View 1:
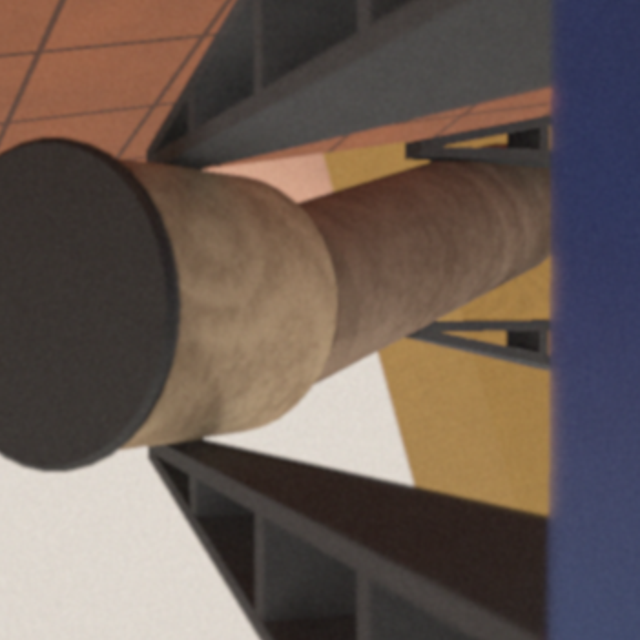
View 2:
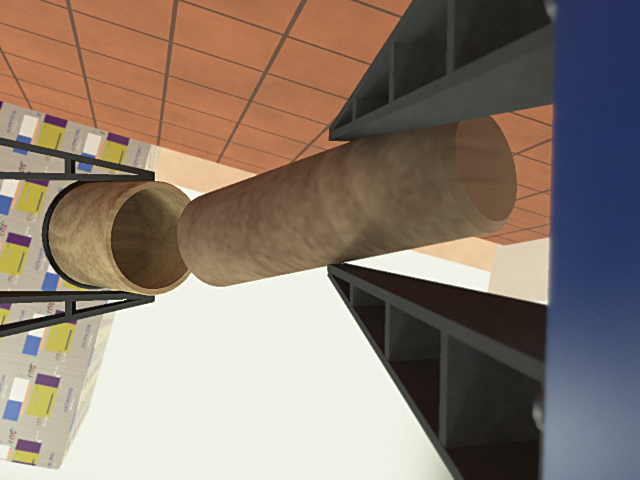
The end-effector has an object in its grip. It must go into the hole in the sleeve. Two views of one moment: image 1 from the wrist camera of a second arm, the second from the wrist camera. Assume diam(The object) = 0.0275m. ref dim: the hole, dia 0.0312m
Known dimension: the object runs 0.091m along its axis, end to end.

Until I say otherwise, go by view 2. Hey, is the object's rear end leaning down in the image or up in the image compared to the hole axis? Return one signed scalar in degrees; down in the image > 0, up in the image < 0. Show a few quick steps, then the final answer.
Tip at (213,241)
50 mm back along its center line: (339,206)
If it were straight, that would be at (342,250)
The difference has a component of 44.6 px up in the image
At about 4.13 px/mm, that's 44.6 / 4.13 = 10.8 mm
Its rear end leans asin(10.8 / 50) = 12° that way, so its tip points down in the image
=> -12
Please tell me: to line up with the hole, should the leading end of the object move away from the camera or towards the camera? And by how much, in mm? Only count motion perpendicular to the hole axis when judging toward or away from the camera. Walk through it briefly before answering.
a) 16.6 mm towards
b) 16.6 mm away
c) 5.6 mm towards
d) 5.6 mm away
View 2: tip at (213,241), hole at (156,238)
View 1: tip at (272,304), hole at (226,304)
Let g be the gap along the axis, d the offset away from view 2's camera, and s the offset downward in view 2
s ≈ -0.4 mm
In view 2 it looks 15.9 mm out along the axis: 0.55 g + 0.83 d = 15.9
In view 1 it looks 7.1 mm out along the axis: 0.57 g - 0.82 d + 0.08 s = 7.1
Solving: g = 20.5 mm, d = 5.6 mm
=> c
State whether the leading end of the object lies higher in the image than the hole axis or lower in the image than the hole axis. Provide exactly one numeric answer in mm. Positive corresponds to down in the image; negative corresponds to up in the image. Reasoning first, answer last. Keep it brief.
Tip at (213,241), hole at (156,238)
Gap along the axis ≈ 20.4 mm
Pushed straight in, it lands at (172,238)
Its miss has a component of 1.4 px up in the image
Scale that way ≈ 3.24 px/mm
Offset = 1.4 / 3.24 = 0.4 mm
=> -0.4
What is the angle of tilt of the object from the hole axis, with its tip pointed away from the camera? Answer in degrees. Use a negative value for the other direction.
1
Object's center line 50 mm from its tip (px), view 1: (417,244)
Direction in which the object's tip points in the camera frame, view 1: [-0.60, 0.24, -0.76]
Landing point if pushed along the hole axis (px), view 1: (193,305)
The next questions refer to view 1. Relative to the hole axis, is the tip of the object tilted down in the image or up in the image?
Down
